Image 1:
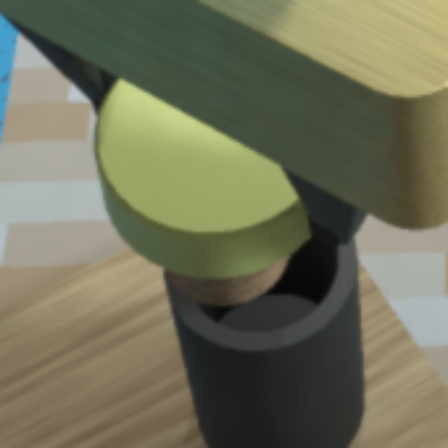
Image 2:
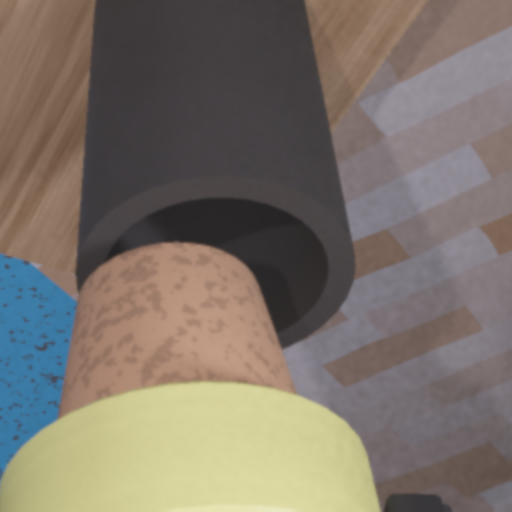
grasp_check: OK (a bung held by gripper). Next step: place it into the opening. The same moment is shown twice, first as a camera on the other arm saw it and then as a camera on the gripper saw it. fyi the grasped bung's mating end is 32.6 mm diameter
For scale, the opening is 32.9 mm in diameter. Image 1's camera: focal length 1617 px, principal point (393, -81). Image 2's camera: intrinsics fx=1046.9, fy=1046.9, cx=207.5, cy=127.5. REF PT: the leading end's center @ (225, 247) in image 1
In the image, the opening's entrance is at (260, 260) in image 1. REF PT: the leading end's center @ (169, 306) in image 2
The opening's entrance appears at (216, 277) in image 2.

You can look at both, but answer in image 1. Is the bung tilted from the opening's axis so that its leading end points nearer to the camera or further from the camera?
Further

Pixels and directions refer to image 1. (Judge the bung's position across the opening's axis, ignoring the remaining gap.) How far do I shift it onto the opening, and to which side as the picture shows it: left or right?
6.7 mm to the right

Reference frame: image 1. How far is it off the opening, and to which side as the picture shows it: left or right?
6.7 mm to the left

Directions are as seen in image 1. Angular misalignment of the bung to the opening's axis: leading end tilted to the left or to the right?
Left

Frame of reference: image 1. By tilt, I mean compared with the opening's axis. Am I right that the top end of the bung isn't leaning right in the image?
No

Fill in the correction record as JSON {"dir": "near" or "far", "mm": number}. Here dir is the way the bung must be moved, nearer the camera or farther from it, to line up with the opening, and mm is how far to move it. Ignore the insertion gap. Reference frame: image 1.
{"dir": "near", "mm": 3.1}

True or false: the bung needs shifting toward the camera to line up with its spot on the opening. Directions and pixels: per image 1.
True
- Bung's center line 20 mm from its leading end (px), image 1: (221, 198)
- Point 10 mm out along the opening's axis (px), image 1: (257, 236)
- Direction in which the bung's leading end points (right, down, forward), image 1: [-0.04, 0.64, 0.76]
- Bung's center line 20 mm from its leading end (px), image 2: (179, 425)
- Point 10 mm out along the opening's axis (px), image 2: (219, 332)
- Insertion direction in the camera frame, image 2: [-0.04, -0.65, 0.76]
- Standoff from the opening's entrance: 2.9 mm
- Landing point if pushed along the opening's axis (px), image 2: (168, 290)
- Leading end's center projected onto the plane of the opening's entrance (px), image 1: (226, 254)

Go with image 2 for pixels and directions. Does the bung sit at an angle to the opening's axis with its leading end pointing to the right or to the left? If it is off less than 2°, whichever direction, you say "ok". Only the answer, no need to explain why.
Left

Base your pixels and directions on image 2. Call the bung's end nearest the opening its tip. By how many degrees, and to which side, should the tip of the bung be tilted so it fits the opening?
3° to the right

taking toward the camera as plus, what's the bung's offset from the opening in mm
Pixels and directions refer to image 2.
-2.4 mm

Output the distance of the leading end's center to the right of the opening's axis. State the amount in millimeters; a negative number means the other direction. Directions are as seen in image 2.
-7.0

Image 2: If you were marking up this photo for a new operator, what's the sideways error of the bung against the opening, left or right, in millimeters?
Left, 7.0 mm
